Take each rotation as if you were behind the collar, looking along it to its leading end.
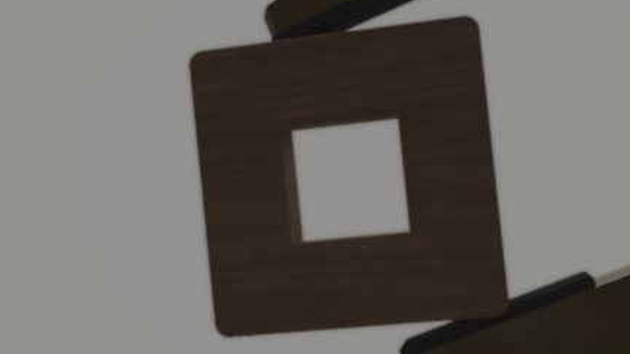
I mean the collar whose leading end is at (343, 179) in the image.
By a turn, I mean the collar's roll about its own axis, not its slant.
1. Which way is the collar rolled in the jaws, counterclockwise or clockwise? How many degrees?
17 degrees counterclockwise
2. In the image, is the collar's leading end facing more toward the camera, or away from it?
toward
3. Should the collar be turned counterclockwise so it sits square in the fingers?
no
